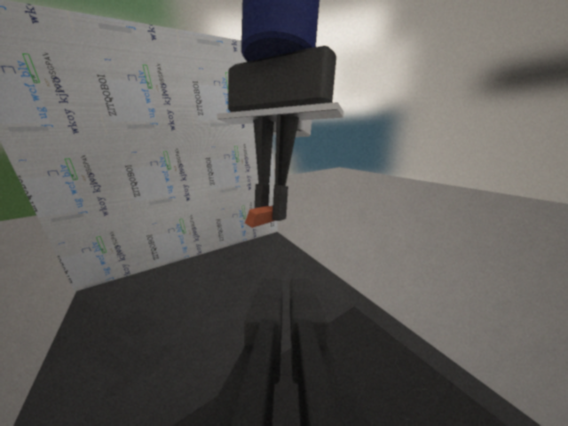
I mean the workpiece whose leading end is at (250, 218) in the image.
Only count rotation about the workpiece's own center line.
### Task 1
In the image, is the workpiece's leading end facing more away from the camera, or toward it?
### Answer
Toward

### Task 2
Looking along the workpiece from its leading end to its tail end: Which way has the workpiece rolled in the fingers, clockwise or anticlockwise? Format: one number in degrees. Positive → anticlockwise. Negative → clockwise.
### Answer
-20

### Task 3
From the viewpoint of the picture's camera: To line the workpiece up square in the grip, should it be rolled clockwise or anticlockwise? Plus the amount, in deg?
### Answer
Anticlockwise, 20 degrees

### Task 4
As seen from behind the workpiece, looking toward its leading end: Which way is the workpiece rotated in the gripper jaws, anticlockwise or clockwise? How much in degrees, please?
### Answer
Anticlockwise, 20 degrees
